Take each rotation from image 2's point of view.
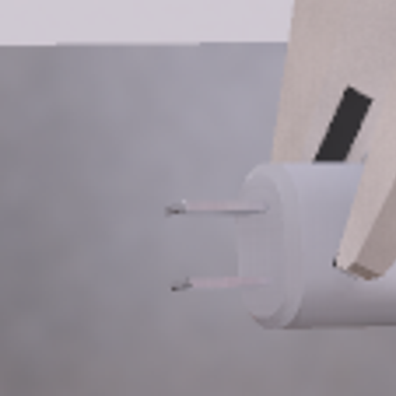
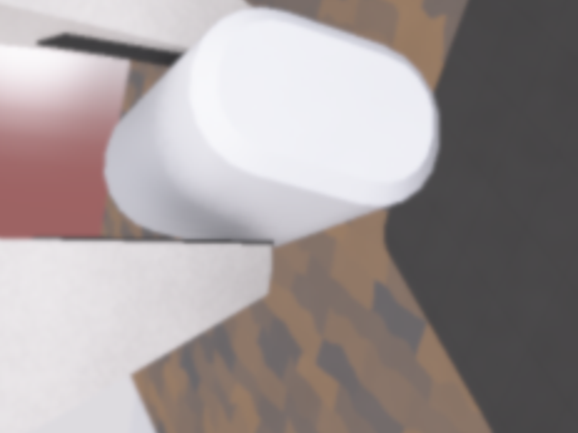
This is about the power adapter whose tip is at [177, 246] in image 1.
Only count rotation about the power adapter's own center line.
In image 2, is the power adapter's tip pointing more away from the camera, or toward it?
away

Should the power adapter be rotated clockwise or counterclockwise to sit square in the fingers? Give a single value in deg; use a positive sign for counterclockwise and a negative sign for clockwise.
13
